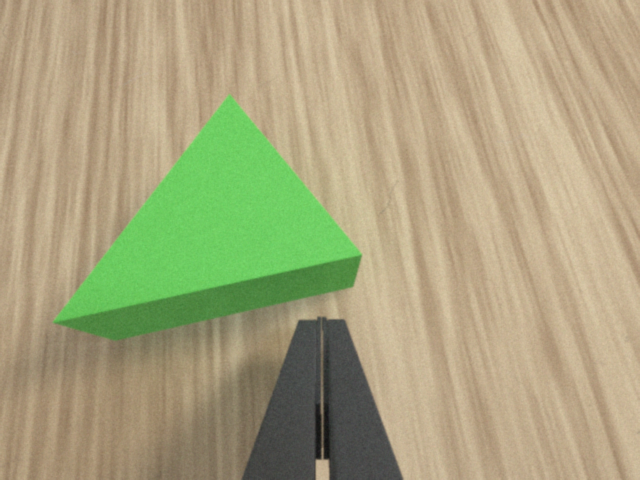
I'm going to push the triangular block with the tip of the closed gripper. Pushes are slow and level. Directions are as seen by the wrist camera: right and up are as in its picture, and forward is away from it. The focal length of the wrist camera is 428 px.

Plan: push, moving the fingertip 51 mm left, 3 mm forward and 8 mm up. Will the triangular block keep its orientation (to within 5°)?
No

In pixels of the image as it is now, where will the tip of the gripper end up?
[145, 307]

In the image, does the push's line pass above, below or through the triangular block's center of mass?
Below it
